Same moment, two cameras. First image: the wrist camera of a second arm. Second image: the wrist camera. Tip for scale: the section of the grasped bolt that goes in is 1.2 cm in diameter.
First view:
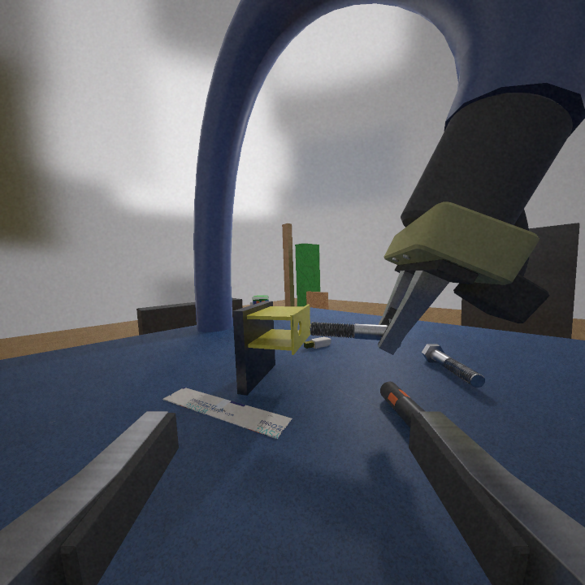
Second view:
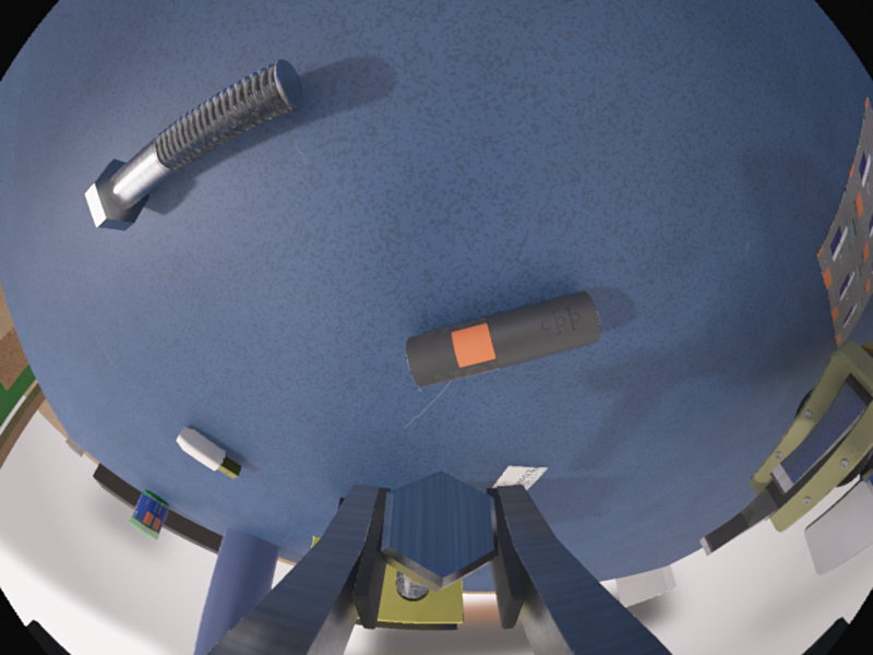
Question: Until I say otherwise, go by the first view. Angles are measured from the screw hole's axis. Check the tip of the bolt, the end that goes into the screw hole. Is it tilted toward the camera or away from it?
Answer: Away from it

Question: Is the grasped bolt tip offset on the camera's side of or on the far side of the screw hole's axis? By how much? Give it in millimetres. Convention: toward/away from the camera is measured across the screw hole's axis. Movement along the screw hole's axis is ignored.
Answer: 0 mm
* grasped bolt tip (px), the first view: (311, 328)
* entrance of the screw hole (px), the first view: (299, 328)
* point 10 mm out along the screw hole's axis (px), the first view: (311, 328)
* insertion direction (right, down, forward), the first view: [-0.95, 0.01, 0.30]
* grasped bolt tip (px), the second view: (412, 582)
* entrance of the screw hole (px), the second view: (412, 586)
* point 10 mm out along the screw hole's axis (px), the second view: (412, 583)
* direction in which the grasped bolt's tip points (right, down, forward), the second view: [-0.14, 0.80, 0.58]
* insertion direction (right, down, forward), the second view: [-0.07, 0.81, 0.58]
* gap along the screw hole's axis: 11 mm
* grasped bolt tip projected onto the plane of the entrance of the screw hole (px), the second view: (412, 586)
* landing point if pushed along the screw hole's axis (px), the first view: (299, 328)

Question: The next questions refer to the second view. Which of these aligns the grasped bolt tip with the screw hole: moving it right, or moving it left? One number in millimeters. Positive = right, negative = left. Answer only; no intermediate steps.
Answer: 0
